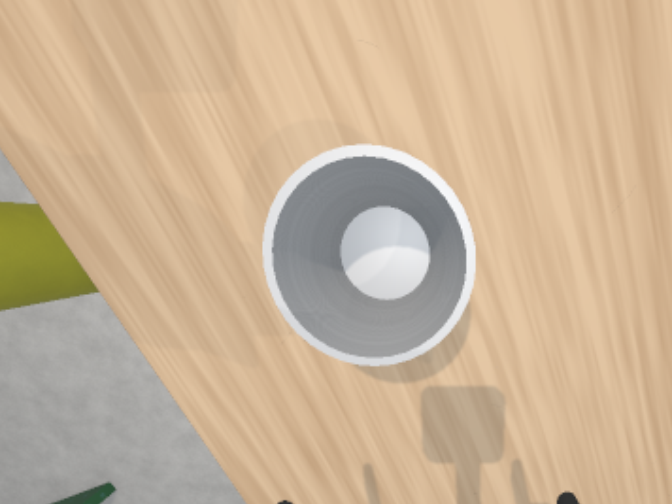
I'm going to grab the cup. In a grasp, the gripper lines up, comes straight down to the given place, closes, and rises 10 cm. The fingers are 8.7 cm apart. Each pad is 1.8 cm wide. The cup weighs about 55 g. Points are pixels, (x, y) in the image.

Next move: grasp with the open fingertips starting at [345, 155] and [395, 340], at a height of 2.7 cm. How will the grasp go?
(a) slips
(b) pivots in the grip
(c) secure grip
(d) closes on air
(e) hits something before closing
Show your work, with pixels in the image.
Way in: clear.
The fingers overlap it by 4.6 cm from their tips.
Width at the pads: 7.7 cm
Once gripped, the pads press on it head-on.
Weight: about 55 g
Center of mass: [380, 258], 0.4 cm horizontally from the middle of where it's gripped
The pads can hold that.
Answer: c
